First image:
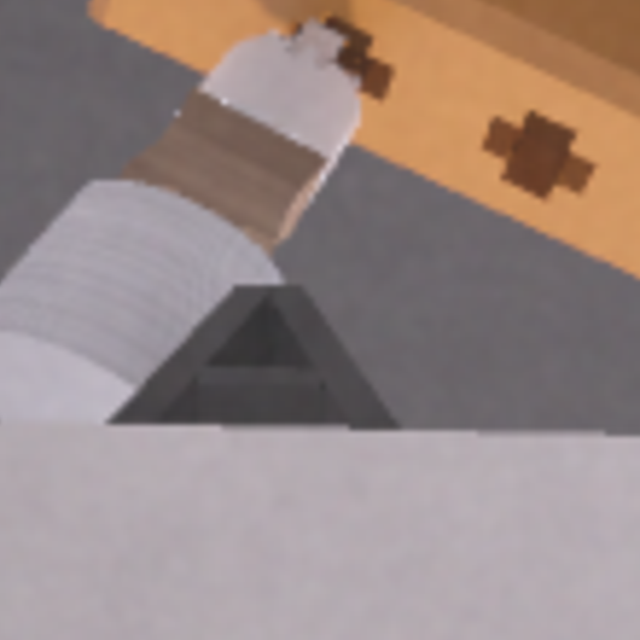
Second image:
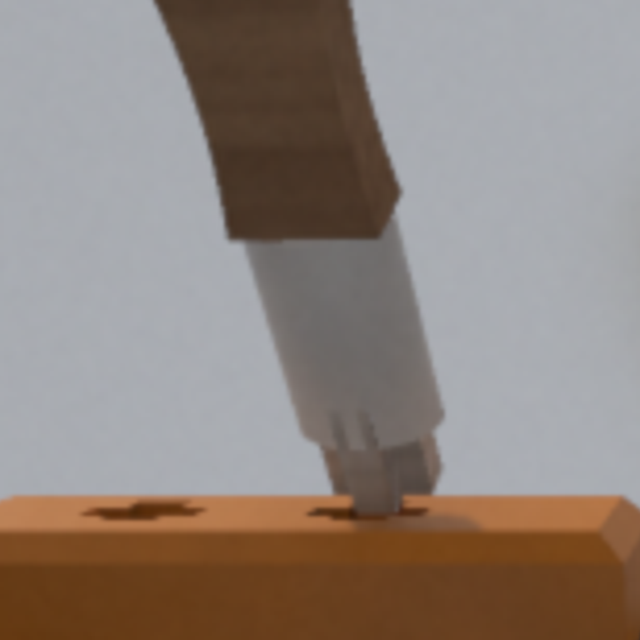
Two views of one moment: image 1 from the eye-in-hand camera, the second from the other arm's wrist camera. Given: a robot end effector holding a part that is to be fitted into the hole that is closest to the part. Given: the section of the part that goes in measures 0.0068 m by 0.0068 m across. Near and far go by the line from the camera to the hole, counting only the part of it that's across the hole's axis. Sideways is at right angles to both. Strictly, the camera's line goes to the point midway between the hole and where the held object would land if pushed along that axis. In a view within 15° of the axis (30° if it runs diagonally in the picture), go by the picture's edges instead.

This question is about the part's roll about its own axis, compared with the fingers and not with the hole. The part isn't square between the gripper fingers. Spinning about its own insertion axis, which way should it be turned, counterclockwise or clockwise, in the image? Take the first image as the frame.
counterclockwise
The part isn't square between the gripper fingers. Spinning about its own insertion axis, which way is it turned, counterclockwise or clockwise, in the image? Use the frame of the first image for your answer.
clockwise
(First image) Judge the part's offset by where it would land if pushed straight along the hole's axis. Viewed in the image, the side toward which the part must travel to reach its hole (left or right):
Right
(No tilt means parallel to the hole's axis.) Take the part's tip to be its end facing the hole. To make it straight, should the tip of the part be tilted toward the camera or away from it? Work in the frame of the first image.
The tip should be tilted 29° toward the camera.
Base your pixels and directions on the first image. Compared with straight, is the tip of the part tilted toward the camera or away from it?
The tip is tilted 29° away from the camera.
